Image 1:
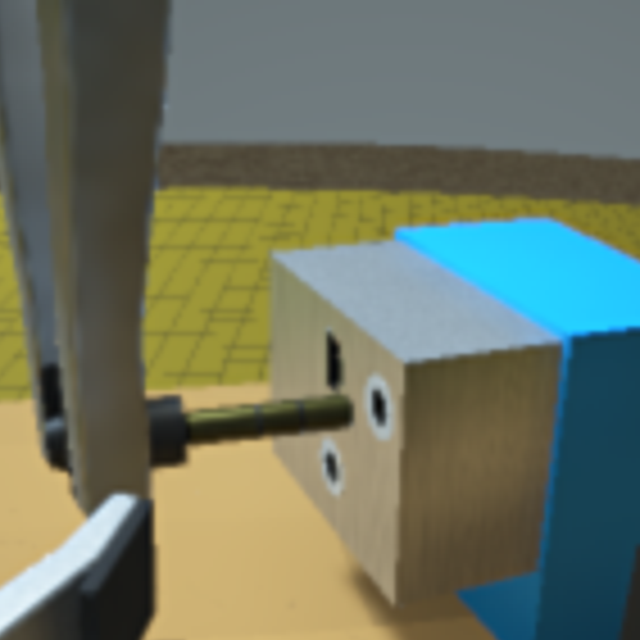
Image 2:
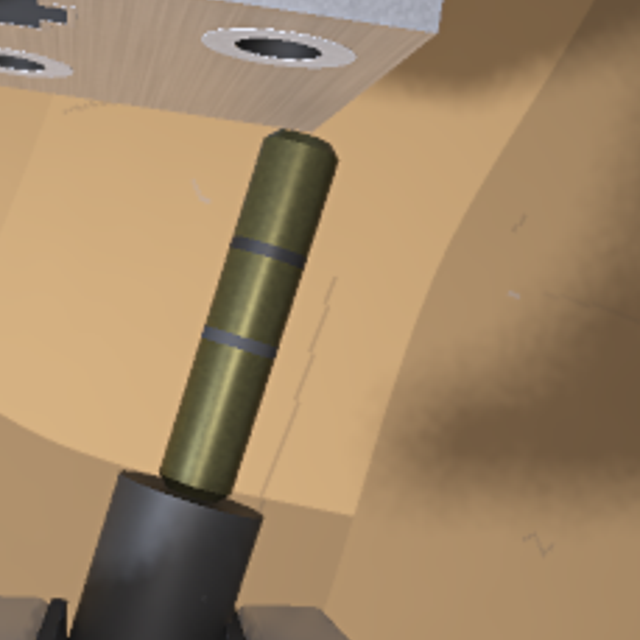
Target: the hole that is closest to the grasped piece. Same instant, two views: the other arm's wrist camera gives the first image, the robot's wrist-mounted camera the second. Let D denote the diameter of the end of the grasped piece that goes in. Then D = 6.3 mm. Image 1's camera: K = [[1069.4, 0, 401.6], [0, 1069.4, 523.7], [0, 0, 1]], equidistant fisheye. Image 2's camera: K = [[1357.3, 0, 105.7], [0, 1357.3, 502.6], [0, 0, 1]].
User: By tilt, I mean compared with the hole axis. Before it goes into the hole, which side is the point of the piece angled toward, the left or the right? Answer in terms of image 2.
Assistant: It's angled toward the right.

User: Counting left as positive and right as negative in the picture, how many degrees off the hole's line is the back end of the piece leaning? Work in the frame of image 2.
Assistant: 9°

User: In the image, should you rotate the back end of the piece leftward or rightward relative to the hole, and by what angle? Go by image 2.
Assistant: Rightward, 9°

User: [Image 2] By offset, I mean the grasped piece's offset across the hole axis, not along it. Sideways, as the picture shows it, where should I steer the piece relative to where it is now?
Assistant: Further left

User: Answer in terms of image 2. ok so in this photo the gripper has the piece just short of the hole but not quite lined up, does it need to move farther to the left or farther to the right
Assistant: farther to the left

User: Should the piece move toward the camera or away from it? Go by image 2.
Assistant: away

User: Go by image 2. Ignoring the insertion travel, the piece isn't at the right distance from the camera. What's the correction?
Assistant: Move it farther from the camera.

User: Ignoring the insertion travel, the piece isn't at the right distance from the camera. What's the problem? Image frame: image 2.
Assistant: It's too close to the camera.
